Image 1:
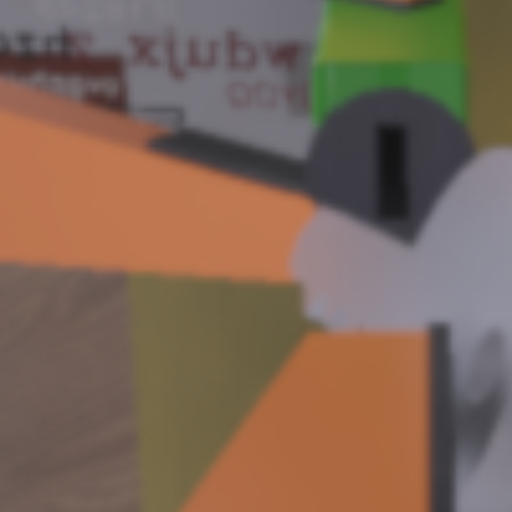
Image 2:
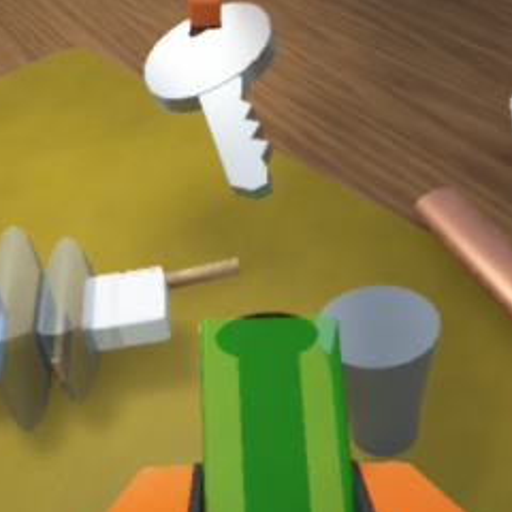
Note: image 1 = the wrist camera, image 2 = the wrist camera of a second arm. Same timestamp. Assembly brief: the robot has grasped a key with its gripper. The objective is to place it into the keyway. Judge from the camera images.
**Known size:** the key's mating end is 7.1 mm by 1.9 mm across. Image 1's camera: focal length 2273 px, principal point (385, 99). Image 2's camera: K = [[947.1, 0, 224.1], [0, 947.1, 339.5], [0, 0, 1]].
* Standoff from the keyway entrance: 18.7 mm
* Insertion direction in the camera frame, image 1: [0.02, -0.26, 0.97]
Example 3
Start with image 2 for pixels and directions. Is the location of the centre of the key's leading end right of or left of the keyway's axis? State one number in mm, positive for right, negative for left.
0.6
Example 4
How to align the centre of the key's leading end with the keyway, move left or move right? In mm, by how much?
0.6 mm left
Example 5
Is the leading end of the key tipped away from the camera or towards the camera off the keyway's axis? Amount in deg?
17° towards
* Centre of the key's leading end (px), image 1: (306, 254)
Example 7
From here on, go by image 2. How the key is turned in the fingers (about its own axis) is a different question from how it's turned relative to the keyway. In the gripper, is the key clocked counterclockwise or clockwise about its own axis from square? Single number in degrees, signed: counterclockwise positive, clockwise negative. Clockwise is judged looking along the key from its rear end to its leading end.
-21
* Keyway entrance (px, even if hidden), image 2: (267, 337)
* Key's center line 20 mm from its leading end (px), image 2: (230, 110)
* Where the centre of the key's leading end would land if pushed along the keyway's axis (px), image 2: (270, 316)
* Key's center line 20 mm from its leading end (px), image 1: (388, 302)
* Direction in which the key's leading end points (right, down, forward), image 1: [-0.27, -0.07, 0.96]
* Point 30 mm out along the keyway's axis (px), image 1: (385, 310)
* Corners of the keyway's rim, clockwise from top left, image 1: (375, 122), (407, 122), (408, 218), (376, 219)
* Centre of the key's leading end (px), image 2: (262, 191)
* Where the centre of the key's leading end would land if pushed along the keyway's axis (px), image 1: (318, 174)
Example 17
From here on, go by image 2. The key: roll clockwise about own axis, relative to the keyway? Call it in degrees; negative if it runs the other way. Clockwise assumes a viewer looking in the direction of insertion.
22
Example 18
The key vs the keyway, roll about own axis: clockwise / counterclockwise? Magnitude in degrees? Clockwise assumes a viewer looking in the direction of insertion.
22° clockwise
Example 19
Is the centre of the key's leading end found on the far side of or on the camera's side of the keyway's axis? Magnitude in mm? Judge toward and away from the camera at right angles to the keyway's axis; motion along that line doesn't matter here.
5.5 mm to the camera's side
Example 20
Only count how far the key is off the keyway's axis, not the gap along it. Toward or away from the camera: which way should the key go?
Away from the camera
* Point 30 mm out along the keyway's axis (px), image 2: (255, 149)
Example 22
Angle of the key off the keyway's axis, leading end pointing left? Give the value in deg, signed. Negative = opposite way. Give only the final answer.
-11
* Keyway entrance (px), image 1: (392, 171)
